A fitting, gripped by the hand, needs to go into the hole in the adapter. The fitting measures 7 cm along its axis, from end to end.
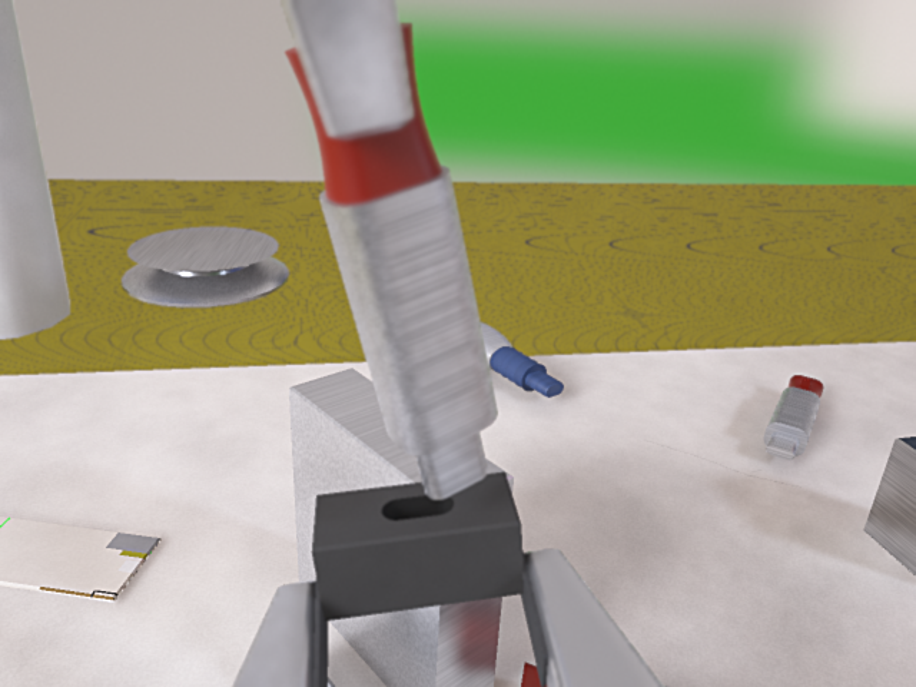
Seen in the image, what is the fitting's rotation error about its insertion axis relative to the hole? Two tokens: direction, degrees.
anticlockwise 21.6
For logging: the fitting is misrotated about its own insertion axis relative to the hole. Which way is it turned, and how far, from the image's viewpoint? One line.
counterclockwise 21.6 degrees
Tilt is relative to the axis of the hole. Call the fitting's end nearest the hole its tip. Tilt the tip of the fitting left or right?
Left
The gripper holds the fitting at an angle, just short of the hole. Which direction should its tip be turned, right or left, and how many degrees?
Left, 7.5 degrees
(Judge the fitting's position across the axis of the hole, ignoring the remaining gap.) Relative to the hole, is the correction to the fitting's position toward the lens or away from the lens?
Away from the lens
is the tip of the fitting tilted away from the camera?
yes
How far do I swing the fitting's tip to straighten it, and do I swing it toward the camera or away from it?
2.1°, toward the camera
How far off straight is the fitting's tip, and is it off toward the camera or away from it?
2.1°, away from the camera
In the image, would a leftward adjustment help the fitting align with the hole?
Yes
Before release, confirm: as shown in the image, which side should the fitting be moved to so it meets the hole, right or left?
Left
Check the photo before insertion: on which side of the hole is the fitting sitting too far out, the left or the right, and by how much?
The right, 7.1 mm
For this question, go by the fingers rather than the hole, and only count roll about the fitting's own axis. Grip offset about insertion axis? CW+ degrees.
-21.6°
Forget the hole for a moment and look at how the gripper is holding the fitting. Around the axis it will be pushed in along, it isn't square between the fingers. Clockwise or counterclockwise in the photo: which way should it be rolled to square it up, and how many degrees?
clockwise, 21.6 degrees
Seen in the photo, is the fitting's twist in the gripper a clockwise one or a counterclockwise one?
It's a counterclockwise twist.
